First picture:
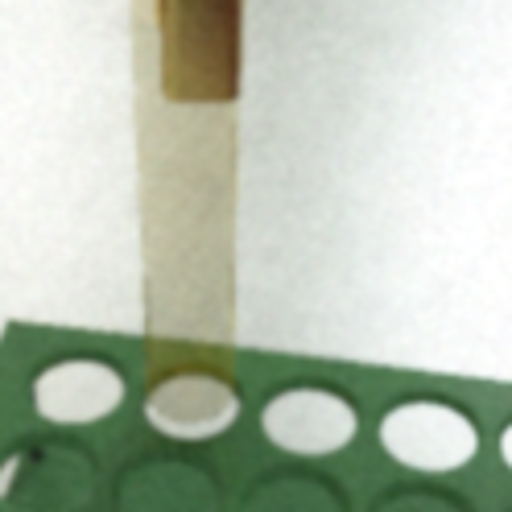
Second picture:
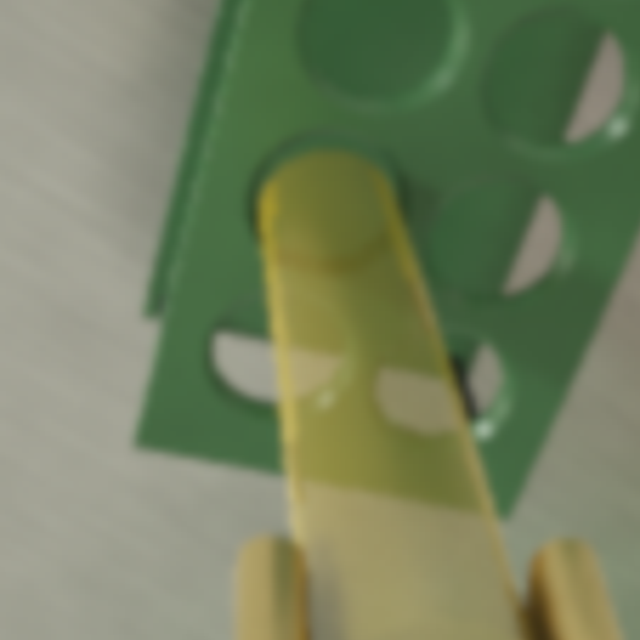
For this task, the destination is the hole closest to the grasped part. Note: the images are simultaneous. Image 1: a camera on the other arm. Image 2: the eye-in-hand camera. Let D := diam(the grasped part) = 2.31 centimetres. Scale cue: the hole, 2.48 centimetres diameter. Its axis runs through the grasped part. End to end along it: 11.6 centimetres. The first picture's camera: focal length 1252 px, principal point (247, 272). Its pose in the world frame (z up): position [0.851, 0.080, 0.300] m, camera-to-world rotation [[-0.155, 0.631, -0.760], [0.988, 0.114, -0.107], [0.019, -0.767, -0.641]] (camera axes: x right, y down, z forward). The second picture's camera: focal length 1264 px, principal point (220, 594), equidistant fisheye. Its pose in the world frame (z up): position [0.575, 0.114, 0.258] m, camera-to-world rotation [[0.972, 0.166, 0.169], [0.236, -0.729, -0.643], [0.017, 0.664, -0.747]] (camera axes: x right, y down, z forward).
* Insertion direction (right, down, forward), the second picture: [-0.02, -0.66, 0.75]
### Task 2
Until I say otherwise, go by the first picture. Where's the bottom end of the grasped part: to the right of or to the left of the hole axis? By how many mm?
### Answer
0 mm
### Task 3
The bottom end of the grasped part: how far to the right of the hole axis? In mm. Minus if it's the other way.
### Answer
0
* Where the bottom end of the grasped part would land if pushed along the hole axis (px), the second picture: (326, 206)
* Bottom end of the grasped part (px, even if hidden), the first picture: (190, 394)
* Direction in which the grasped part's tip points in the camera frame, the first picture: [-0.02, 0.77, 0.64]
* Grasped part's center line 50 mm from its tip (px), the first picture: (188, 249)
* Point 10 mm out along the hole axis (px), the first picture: (191, 371)
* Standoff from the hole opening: 1 mm
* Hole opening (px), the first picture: (191, 398)
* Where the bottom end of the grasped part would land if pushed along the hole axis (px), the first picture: (190, 397)
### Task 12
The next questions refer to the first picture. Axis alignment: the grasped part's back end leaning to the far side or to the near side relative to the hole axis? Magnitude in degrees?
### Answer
0°
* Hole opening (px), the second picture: (328, 204)
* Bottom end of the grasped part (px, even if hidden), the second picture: (327, 209)
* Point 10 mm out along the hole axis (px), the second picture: (334, 228)
